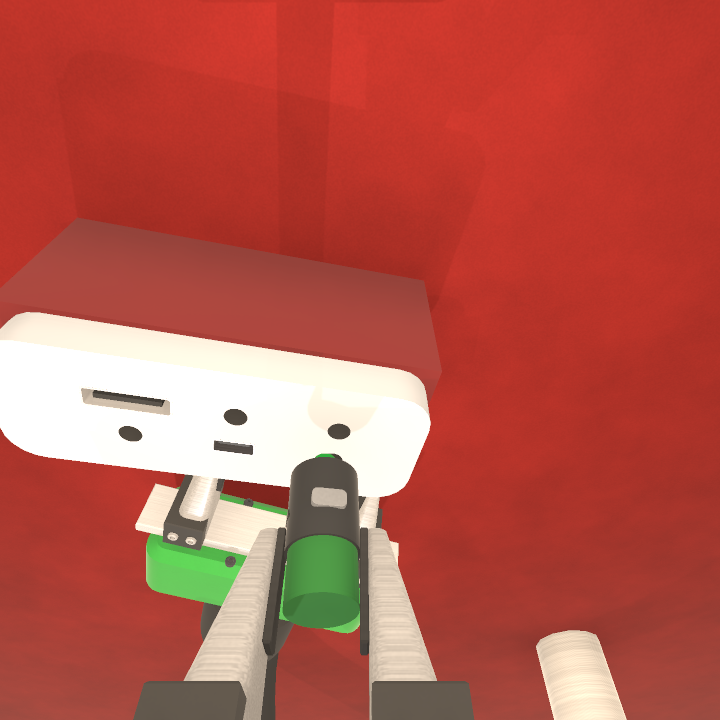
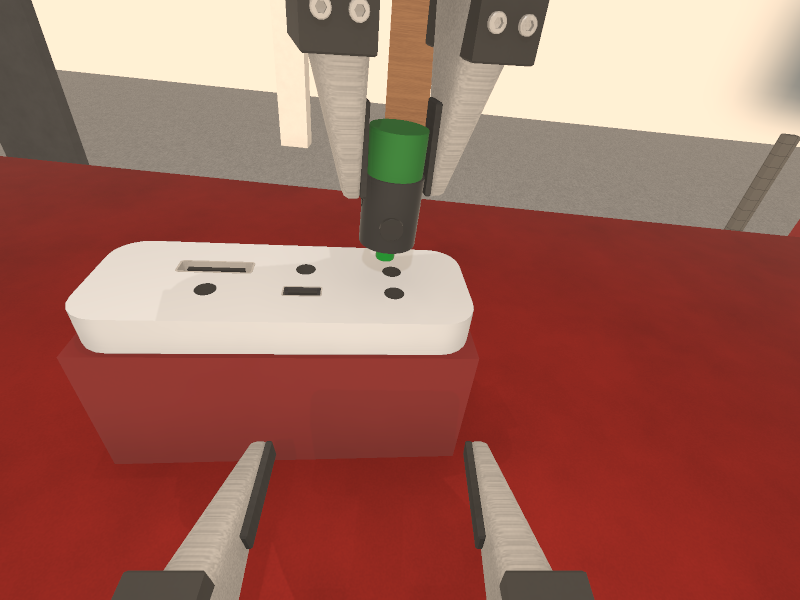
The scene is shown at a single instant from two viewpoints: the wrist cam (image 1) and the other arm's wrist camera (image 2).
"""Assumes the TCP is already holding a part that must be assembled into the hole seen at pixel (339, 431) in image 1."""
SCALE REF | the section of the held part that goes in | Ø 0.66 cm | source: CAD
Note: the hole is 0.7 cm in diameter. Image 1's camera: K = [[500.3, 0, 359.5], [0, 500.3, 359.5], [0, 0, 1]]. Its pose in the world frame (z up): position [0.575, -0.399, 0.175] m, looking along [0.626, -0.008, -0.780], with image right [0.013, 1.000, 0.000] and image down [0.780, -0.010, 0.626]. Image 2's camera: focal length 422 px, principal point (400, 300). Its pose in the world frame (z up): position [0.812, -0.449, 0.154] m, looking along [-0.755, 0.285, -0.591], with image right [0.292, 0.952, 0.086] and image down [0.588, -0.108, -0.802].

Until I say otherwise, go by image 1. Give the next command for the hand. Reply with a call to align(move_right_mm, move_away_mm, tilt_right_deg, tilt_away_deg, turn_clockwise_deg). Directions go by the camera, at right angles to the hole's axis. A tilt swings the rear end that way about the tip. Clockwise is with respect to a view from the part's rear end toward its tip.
align(3.8, -3.4, -2, 0, 0)
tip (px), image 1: (324, 460)
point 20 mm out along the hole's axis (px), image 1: (336, 485)
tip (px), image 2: (384, 257)
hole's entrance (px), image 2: (391, 271)
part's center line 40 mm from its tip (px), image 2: (398, 140)
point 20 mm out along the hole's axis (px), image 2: (395, 222)
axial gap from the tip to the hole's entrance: 8.5 mm
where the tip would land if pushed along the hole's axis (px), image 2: (383, 277)
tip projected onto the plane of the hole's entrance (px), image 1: (326, 438)

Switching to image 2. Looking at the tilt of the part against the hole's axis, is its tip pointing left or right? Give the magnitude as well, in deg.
left, 2.0°

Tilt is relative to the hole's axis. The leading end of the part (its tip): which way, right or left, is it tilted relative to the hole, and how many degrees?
Left, 2.0°

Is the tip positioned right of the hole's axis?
no

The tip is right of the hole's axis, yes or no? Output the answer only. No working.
no
